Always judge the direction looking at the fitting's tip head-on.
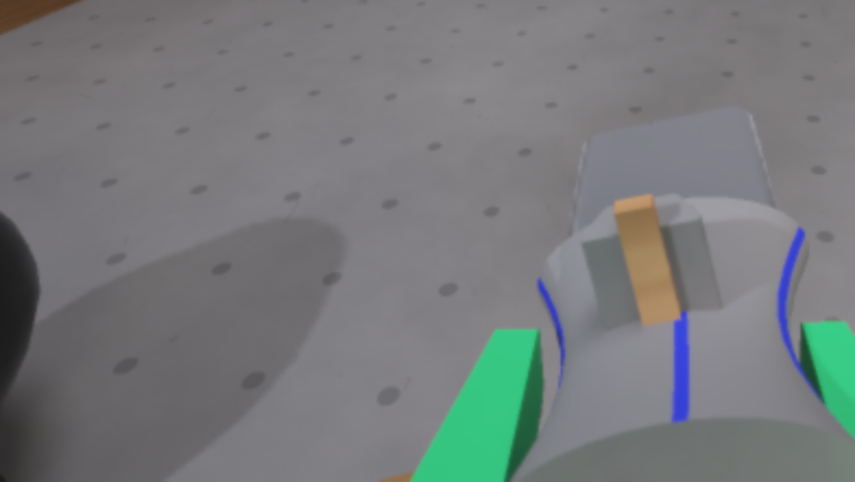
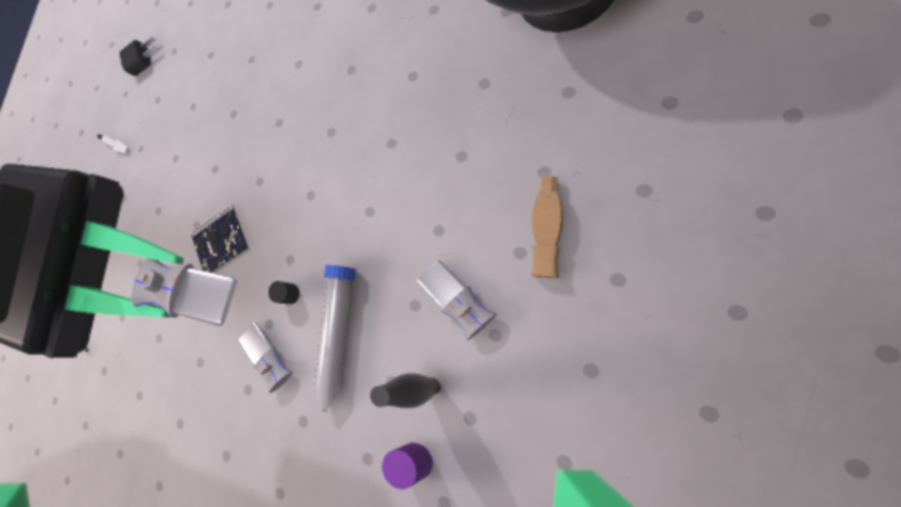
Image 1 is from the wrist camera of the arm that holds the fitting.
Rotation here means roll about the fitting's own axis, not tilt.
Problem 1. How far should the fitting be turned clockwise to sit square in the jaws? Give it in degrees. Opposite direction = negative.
-11
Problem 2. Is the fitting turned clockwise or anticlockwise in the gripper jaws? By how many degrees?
clockwise, 11°
